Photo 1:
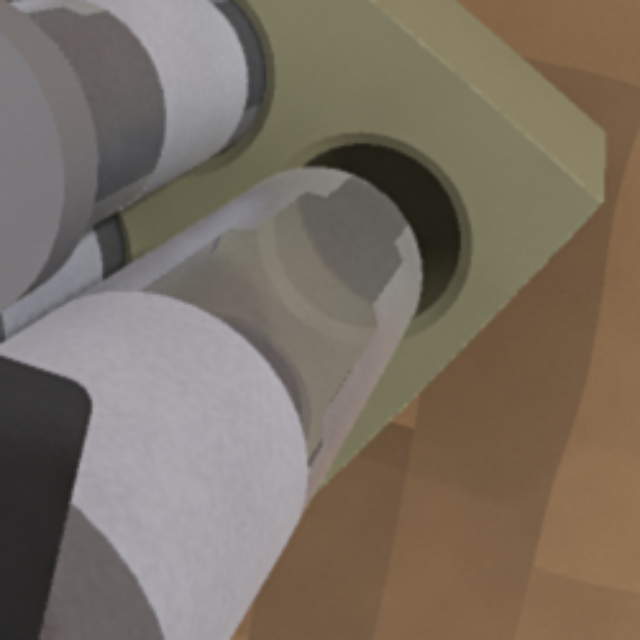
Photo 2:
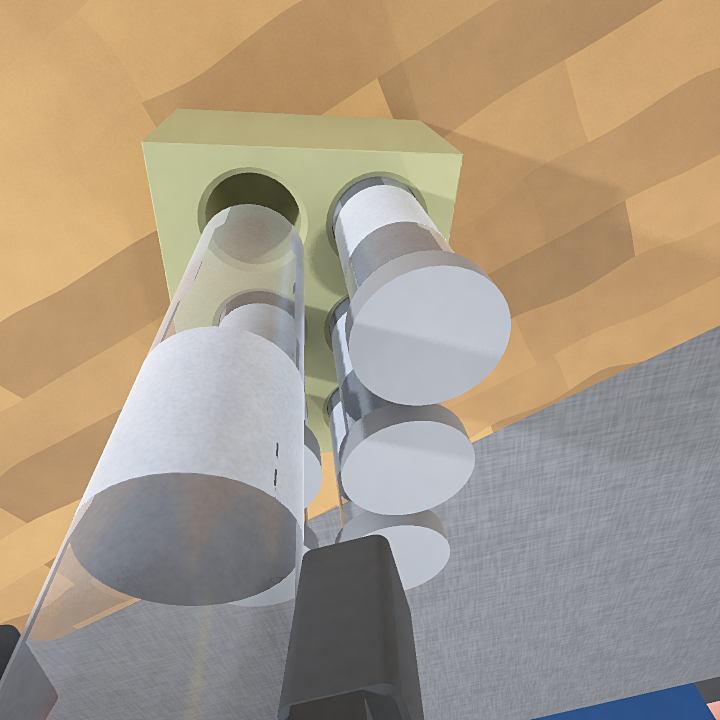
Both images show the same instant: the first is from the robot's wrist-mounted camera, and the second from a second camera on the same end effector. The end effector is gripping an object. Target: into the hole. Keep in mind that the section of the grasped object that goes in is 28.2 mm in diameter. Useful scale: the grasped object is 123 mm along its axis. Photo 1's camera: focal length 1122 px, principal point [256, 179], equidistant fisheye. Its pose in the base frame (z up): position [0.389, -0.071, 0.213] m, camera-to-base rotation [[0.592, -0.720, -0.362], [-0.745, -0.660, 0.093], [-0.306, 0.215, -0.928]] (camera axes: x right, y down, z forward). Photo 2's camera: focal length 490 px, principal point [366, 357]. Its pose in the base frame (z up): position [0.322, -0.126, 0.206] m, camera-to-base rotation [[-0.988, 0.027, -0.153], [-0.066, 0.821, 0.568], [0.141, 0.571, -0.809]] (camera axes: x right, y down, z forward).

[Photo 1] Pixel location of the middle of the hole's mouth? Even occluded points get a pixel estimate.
[363, 241]

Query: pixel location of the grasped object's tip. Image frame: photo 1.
[318, 269]

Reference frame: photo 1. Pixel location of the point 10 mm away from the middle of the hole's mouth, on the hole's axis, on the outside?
[347, 260]

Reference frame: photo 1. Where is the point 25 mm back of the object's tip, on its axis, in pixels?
[266, 325]

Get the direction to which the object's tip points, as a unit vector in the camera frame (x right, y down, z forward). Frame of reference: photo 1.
[0.29, -0.18, 0.94]

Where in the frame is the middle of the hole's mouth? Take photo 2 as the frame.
[253, 223]

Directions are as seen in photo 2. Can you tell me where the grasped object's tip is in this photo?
[253, 253]

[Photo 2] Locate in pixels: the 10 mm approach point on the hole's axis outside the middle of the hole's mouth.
[252, 235]

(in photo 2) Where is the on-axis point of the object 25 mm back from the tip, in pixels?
[244, 296]

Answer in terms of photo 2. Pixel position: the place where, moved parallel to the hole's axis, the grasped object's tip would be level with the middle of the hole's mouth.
[256, 229]

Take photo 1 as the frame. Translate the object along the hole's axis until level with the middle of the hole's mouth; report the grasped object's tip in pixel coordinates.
[349, 234]

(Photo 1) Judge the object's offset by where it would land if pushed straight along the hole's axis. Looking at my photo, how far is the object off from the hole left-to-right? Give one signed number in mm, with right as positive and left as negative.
-2.0 mm

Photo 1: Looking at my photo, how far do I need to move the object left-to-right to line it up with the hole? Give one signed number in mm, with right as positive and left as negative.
+2.0 mm

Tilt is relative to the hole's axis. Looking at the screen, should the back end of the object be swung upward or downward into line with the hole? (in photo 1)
downward

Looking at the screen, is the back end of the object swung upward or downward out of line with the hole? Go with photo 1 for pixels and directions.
upward

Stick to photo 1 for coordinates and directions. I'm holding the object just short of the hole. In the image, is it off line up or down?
up

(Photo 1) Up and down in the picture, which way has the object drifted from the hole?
Up

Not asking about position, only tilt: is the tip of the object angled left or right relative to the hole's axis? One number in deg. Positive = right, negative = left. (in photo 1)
-1

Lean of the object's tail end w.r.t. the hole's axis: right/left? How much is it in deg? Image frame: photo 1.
1 degree right

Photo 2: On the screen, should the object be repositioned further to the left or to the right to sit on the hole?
It should be repositioned further to the left.
